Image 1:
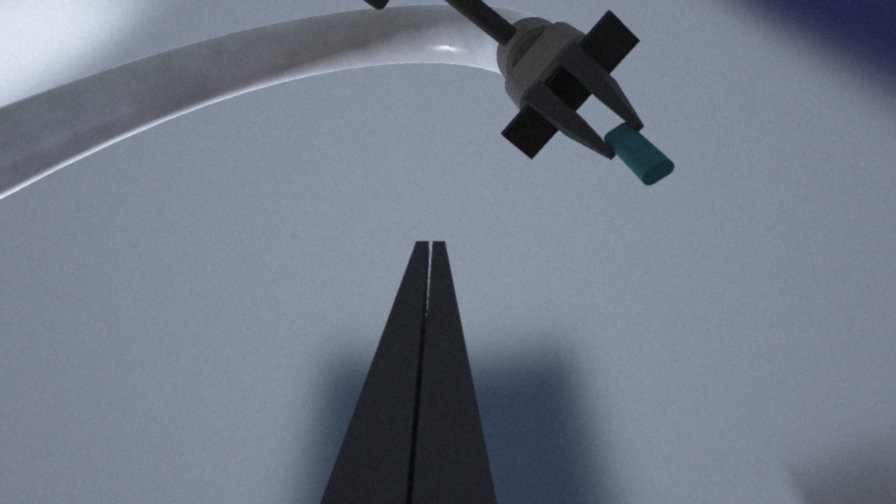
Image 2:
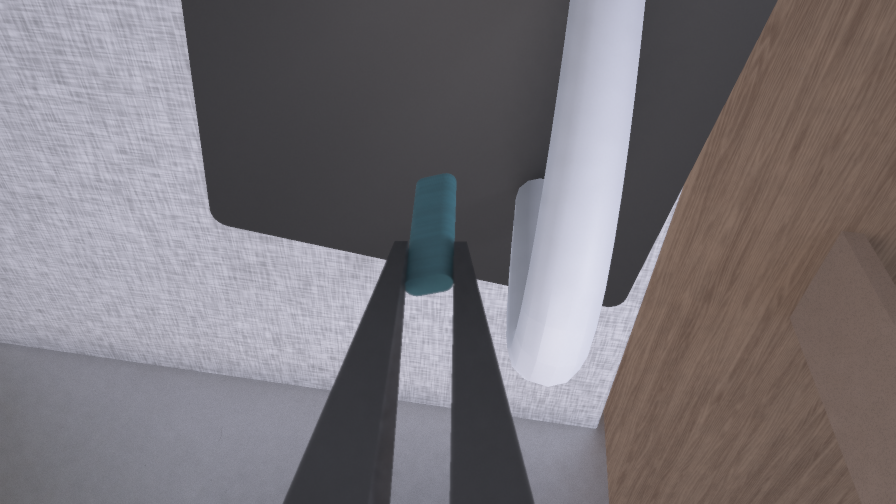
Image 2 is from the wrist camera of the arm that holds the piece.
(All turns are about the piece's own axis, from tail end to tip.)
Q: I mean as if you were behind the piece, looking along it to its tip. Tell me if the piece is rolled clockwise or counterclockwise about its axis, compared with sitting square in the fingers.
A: counterclockwise
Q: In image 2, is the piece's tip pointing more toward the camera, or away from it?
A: away
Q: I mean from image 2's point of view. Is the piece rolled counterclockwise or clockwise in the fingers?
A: counterclockwise
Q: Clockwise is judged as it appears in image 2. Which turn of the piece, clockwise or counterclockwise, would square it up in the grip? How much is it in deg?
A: 15 deg clockwise
